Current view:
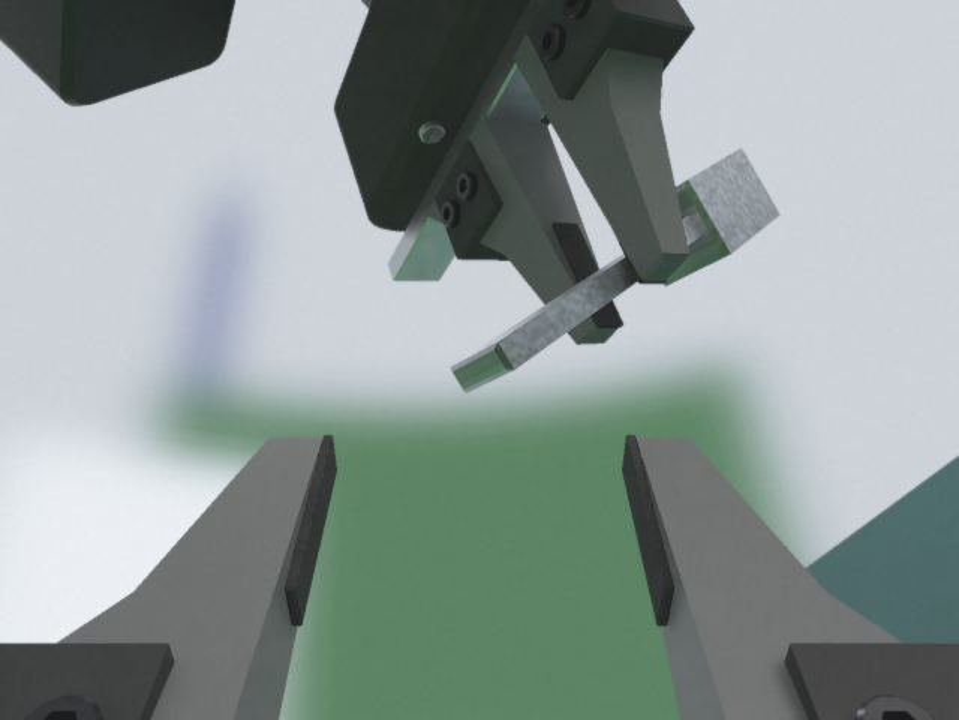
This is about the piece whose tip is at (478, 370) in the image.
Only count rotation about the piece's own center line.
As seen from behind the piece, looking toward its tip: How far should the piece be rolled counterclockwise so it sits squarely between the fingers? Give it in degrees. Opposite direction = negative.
-16.0
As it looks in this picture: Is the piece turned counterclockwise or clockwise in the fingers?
Clockwise
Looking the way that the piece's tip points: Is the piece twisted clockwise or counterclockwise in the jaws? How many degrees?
16.0° counterclockwise
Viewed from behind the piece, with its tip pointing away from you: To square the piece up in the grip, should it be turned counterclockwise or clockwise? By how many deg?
16.0° clockwise
